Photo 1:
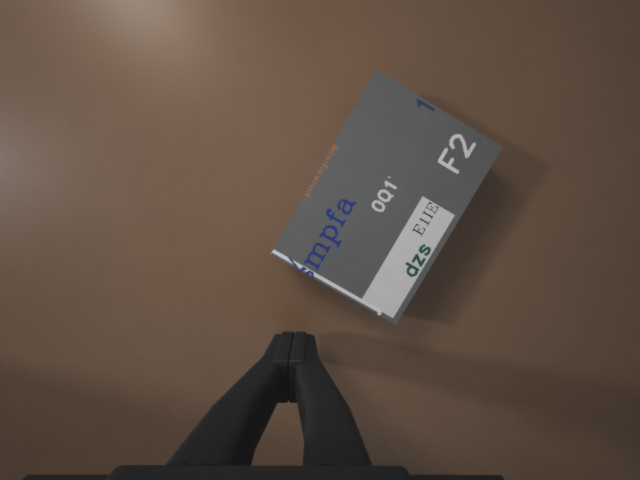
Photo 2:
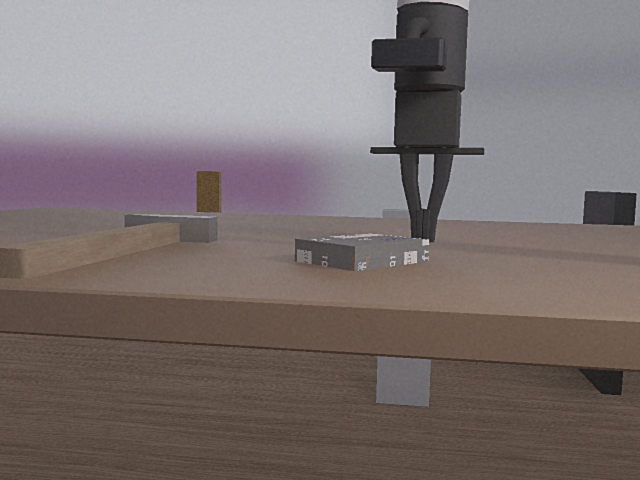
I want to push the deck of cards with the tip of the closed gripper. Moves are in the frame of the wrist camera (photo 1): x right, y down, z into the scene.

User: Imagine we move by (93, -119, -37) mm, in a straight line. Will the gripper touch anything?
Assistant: Yes
